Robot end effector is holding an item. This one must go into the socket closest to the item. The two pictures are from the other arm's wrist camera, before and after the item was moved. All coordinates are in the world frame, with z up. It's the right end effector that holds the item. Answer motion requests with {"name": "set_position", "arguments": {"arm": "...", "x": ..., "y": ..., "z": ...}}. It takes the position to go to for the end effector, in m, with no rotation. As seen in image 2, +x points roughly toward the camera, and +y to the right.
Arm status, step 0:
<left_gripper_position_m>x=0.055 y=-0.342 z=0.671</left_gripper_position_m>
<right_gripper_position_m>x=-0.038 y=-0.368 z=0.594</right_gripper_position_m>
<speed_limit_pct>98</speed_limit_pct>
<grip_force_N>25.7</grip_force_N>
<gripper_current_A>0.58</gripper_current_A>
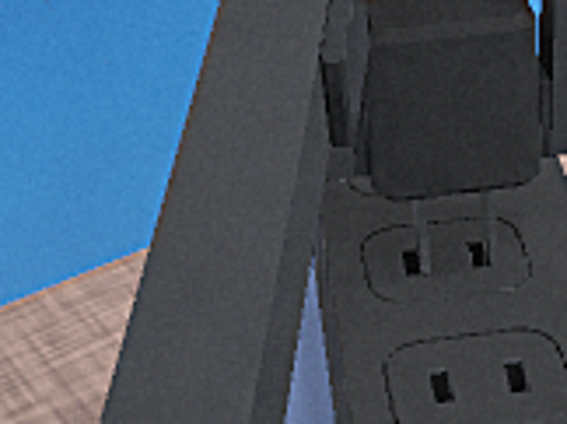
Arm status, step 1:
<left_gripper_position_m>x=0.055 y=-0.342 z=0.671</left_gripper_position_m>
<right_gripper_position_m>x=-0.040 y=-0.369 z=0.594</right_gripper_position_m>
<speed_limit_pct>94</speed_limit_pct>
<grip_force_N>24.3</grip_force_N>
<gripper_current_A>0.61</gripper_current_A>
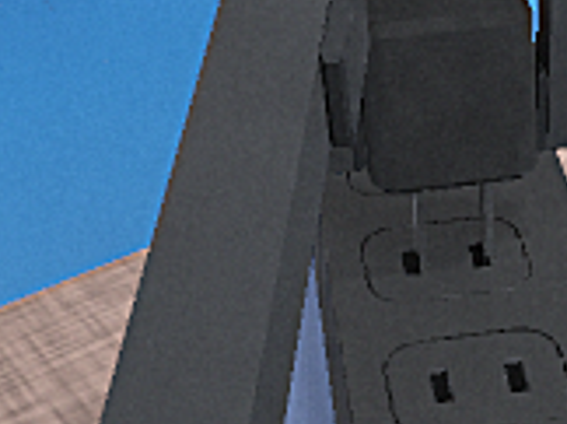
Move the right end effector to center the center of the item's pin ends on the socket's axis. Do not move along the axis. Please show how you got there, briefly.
Now at x=-0.040 y=-0.369 z=0.594
Move by x=0.001 y=-0.002 z=0.000
x: -0.040 + 0.001 = -0.039
y: -0.369 - 0.002 = -0.371
z: 0.594 + 0.000 = 0.594
So: {"name": "set_position", "arguments": {"arm": "right", "x": -0.039, "y": -0.371, "z": 0.594}}
